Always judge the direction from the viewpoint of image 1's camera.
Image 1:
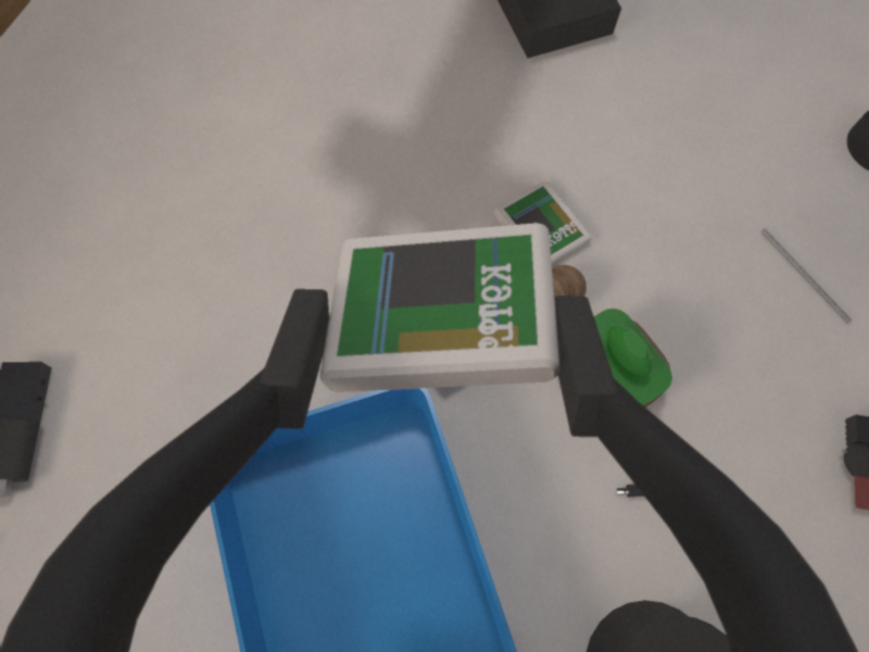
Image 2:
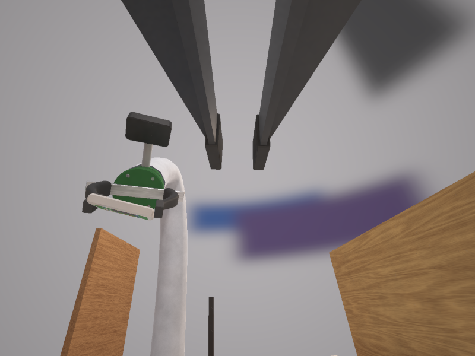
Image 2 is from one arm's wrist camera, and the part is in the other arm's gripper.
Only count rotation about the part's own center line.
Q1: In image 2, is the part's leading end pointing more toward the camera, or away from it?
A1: toward

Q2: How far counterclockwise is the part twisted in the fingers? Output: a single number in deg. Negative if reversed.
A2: 10
